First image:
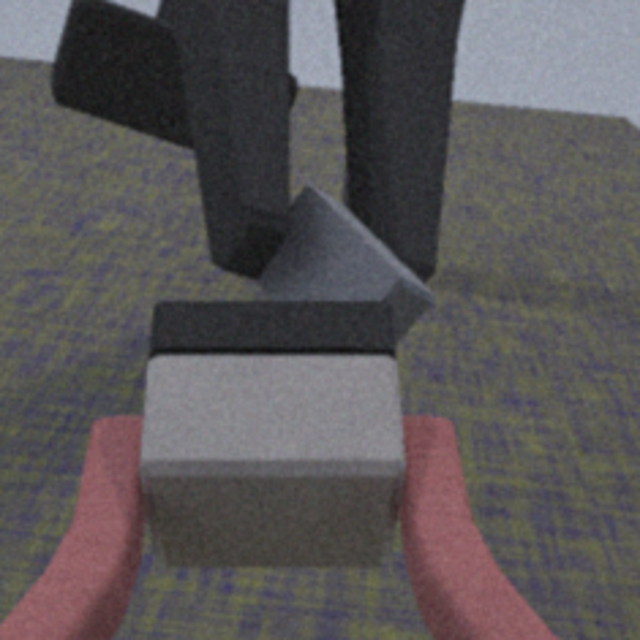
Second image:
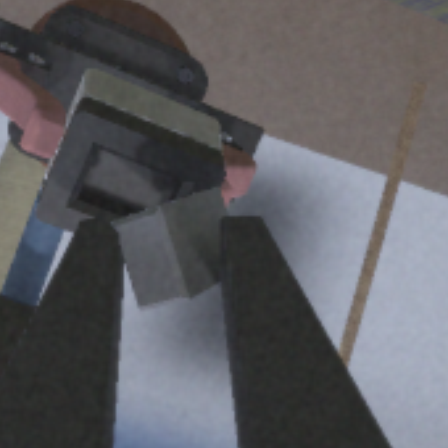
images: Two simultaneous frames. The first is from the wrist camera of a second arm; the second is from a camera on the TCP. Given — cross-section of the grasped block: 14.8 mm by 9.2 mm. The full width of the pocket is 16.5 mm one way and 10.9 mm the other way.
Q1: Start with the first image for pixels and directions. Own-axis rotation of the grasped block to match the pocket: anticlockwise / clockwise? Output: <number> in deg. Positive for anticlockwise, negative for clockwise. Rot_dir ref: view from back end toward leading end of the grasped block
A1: 42

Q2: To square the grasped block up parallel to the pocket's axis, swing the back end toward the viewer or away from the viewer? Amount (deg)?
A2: Toward, 2°

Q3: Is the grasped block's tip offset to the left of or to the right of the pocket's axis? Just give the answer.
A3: Right

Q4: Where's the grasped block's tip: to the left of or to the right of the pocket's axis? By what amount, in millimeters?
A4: Right, 14.7 mm

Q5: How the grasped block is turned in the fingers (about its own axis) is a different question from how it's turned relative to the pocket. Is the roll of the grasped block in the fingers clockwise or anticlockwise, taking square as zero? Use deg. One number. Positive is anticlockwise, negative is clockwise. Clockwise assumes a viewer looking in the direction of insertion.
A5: 18

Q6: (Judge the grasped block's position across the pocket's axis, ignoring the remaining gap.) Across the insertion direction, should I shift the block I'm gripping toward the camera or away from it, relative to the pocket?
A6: I should shift it toward the camera.

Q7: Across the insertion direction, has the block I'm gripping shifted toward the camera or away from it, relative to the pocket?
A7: It has shifted away from the camera.
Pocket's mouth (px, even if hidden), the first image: (272, 362)
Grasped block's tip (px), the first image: (386, 333)
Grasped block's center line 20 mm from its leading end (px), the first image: (304, 246)
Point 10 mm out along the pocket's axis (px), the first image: (273, 303)
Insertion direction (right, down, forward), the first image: [0.00, 0.81, -0.59]
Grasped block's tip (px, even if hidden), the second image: (211, 232)
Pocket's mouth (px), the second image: (129, 194)
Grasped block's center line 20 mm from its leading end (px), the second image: (158, 256)
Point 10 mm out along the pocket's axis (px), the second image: (127, 221)
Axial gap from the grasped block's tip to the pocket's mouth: 6.7 mm
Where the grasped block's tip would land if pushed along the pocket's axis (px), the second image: (209, 214)
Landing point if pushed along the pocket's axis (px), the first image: (389, 372)

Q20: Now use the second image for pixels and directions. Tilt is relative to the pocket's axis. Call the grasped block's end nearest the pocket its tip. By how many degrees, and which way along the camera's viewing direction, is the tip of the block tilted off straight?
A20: 18° away from the camera

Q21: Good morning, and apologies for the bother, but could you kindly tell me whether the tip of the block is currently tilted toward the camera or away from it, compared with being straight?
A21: Away
